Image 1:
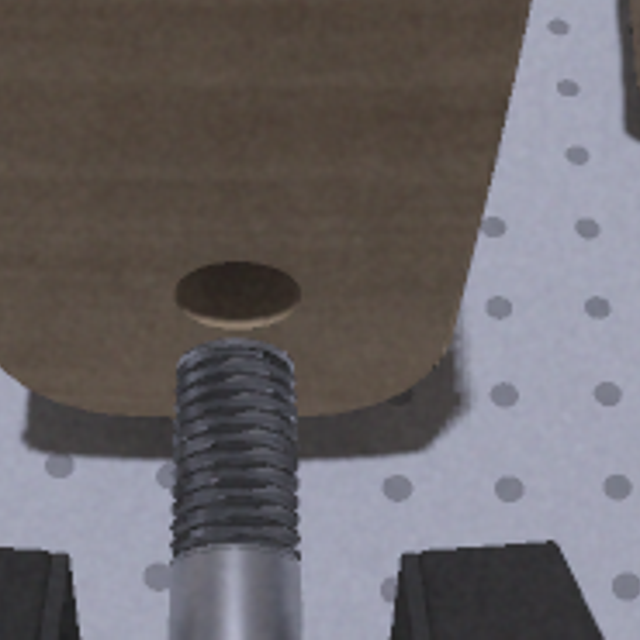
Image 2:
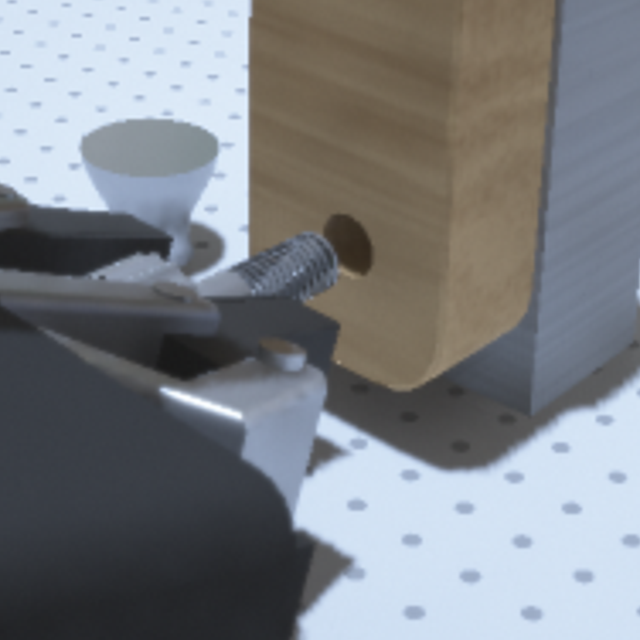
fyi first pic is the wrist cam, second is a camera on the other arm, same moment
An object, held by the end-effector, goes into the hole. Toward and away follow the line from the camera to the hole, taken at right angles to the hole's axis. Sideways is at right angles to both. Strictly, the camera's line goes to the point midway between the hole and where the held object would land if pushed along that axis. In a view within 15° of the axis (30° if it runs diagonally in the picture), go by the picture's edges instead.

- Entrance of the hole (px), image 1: [237, 296]
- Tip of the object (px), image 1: [235, 365]
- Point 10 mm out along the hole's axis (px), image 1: [237, 423]
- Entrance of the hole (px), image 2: [348, 245]
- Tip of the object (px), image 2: [317, 259]
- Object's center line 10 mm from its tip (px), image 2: [261, 286]
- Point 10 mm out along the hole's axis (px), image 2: [294, 271]
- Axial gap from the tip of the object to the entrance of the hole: 5.5 mm
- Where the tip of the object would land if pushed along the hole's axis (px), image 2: [347, 245]
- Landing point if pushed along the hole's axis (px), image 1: [235, 296]
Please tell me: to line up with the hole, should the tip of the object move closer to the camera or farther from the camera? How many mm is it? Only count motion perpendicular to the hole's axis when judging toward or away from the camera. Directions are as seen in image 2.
0.1 mm closer
